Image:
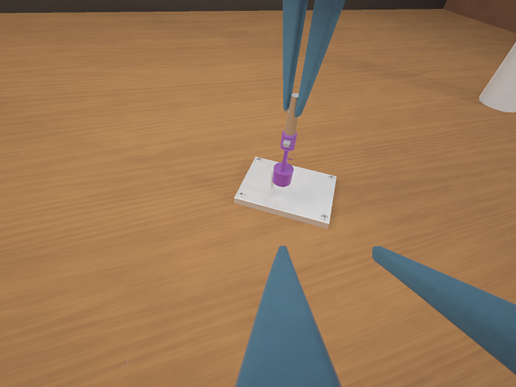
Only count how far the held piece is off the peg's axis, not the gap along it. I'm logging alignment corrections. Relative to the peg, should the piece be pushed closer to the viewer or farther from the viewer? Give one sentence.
It should be pushed farther from the viewer.
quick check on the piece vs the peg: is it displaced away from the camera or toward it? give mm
toward the camera, 8.0 mm
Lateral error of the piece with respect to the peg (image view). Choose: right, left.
Right
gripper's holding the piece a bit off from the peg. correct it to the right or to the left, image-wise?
to the left
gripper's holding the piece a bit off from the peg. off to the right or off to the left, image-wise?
to the right
